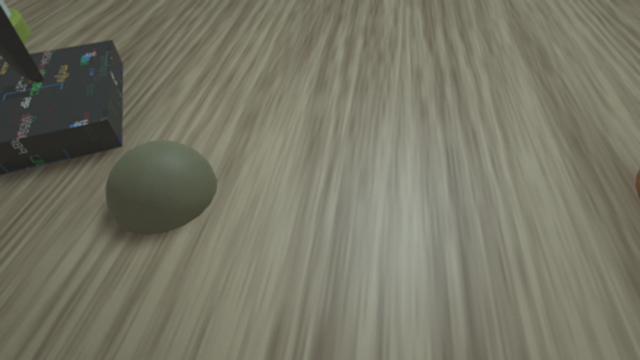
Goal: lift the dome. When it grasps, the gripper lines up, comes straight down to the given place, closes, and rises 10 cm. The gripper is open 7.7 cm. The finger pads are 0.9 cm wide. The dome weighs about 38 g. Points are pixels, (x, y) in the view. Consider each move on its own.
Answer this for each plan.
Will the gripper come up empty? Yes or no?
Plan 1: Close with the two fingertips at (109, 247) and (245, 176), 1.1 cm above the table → Yes
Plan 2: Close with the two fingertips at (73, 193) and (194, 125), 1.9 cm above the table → Yes
